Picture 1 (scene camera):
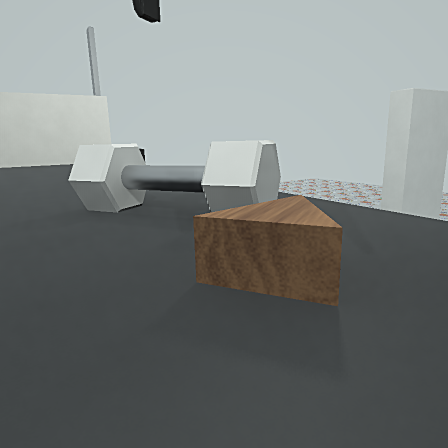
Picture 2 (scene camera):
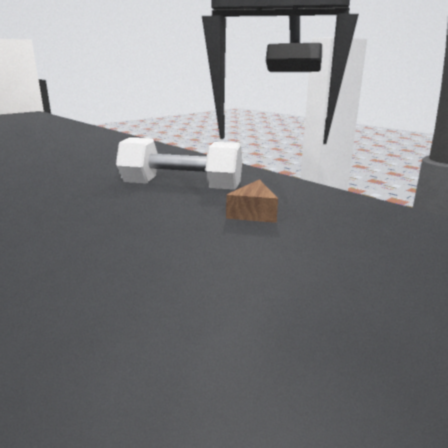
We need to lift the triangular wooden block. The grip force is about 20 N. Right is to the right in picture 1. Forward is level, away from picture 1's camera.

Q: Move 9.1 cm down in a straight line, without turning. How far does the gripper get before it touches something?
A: All the way
